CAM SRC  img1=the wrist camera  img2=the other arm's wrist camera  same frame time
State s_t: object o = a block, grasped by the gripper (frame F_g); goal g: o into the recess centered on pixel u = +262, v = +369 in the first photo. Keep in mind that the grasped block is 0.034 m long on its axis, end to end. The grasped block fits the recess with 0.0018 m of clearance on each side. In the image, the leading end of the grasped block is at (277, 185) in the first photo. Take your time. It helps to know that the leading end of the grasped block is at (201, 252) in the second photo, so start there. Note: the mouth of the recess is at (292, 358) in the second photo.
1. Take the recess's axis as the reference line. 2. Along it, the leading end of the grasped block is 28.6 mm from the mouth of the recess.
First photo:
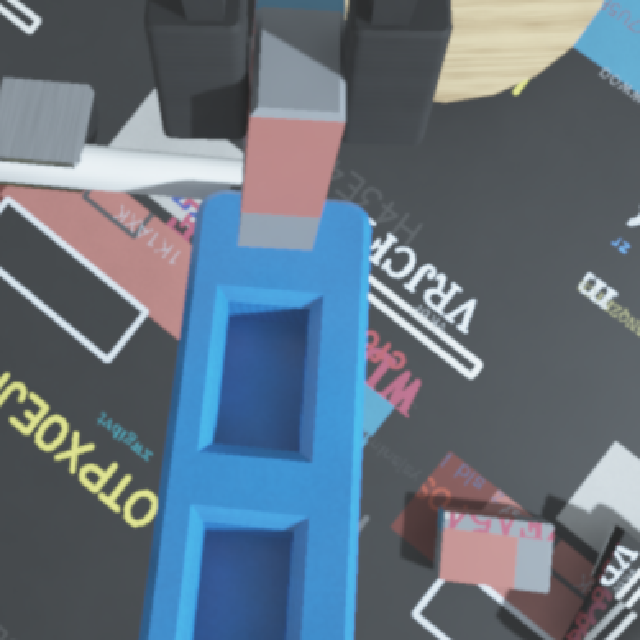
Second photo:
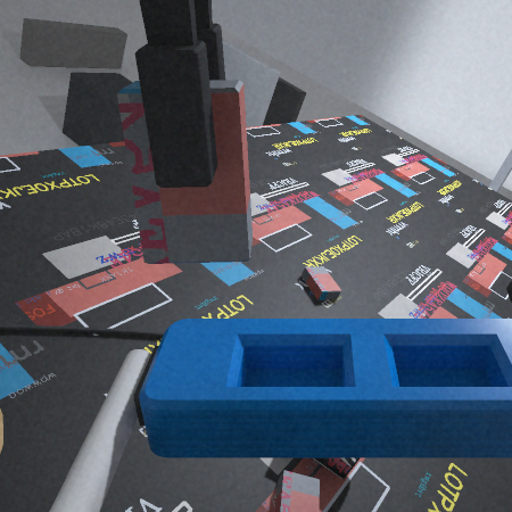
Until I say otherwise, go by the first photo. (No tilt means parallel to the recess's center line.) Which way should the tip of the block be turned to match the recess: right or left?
Right
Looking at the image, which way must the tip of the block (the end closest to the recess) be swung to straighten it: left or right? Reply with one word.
right
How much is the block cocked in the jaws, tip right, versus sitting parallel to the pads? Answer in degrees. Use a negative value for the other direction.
-3.8
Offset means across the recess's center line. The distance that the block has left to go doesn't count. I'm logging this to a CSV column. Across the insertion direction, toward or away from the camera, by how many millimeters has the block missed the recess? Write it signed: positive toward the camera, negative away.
-18.2
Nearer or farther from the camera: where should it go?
nearer
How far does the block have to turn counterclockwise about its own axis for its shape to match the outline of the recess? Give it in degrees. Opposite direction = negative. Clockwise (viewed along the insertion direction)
-2.8
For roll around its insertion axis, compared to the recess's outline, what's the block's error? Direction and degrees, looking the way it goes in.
Counterclockwise 2.8°
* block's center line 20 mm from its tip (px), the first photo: (289, 107)
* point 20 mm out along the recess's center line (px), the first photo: (265, 325)
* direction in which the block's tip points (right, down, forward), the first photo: [-0.03, 0.44, 0.90]
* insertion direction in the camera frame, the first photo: [0.01, 0.44, 0.90]
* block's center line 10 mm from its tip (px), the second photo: (196, 208)
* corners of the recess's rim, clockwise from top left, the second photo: (243, 339), (342, 339), (345, 379), (235, 379)
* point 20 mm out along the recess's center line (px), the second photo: (290, 286)
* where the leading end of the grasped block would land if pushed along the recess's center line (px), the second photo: (214, 358)
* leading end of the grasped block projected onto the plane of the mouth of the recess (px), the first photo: (271, 267)
